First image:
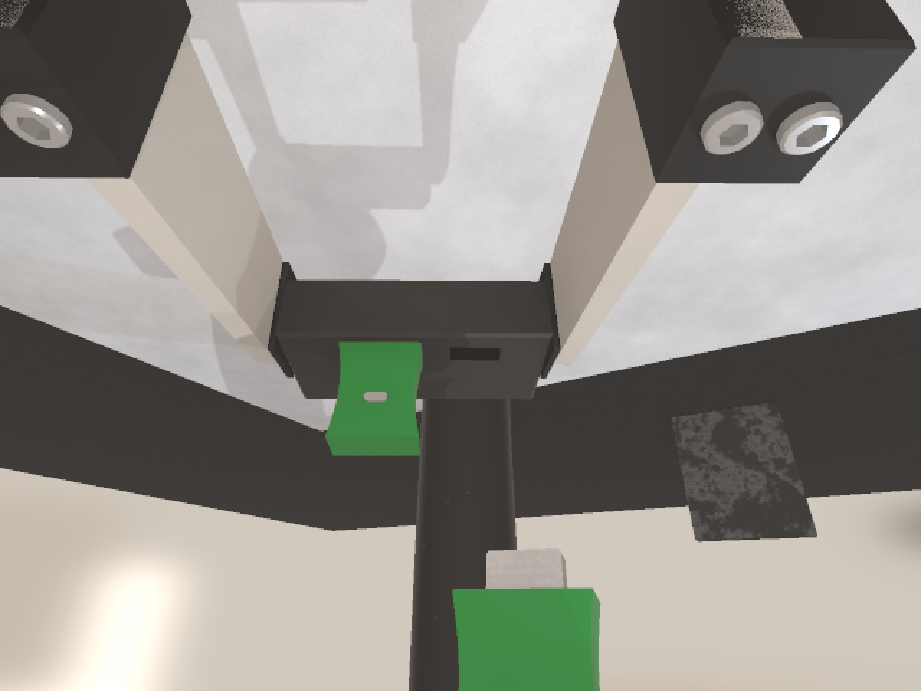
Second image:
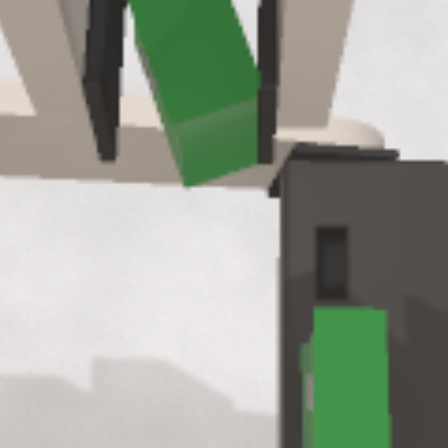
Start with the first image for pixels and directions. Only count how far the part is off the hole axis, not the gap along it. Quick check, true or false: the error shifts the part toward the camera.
True
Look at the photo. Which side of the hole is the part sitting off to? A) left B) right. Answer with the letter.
B
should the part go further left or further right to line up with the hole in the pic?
further left
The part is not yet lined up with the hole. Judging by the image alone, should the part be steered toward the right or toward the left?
Toward the left
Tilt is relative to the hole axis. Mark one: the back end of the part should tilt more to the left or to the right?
right
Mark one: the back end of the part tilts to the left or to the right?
left
